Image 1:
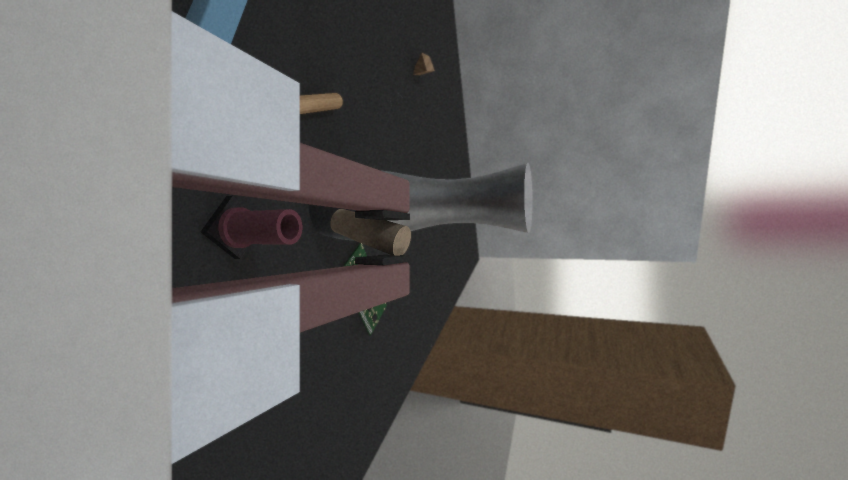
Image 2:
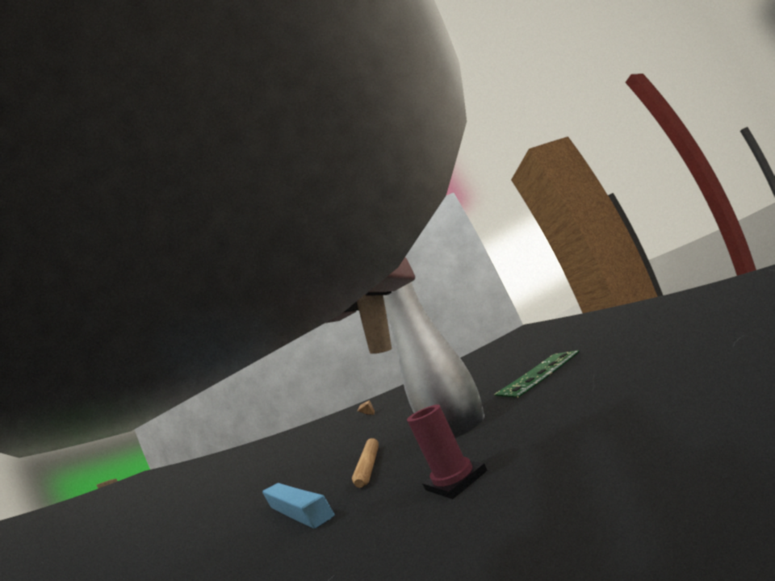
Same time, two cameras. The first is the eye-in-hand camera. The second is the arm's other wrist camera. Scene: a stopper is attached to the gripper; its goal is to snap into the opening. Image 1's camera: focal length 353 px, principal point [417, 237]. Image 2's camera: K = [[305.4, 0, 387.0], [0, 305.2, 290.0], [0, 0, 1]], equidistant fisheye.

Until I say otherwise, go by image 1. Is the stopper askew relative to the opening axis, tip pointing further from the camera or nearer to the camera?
further
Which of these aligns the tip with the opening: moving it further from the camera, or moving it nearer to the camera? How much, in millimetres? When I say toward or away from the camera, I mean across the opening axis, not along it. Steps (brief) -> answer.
Image 1: tip at [339, 220], opening at [290, 226]
Image 2: tip at [380, 350], opening at [423, 412]
Let g be the gap along the axis, d the offset away from image 1's camera, and s the offset downward in image 1
s ≈ -2.3 mm
In image 1 it looks 19.0 mm out along the axis: 0.72 g + 0.69 d + 0.01 s = 19.0
In image 2 it looks 32.1 mm out along the axis: 0.97 g + 0.21 d - 0.09 s = 32.1
Solving: g = 34.8 mm, d = -8.7 mm
Answer: further, 8.7 mm
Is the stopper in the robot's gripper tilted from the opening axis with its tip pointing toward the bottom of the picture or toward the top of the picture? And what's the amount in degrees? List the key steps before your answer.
Tip at [339, 220]
30 mm back along its center line: [400, 241]
If it were straight, that would be at [405, 219]
The difference has a component of 21.8 px toward the bottom of the picture
At about 2.68 px/mm, that's 21.8 / 2.68 = 8.1 mm
Its rear end leans asin(8.1 / 30) = 16° that way, so its tip points toward the top of the picture
Answer: up, 16°
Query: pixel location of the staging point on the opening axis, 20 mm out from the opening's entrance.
[324, 226]
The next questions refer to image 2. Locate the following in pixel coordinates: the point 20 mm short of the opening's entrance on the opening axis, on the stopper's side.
[405, 374]
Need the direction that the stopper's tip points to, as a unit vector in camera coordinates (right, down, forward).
[0.20, 0.98, -0.02]
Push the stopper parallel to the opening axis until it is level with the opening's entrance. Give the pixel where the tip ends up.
[413, 421]
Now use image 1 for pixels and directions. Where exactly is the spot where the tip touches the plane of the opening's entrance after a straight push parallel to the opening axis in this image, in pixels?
[275, 222]
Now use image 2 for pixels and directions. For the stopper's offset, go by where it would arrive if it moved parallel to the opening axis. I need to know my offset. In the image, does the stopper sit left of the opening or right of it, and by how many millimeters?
Left of it, 5.6 mm
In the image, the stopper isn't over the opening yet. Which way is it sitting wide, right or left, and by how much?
Left, 5.6 mm
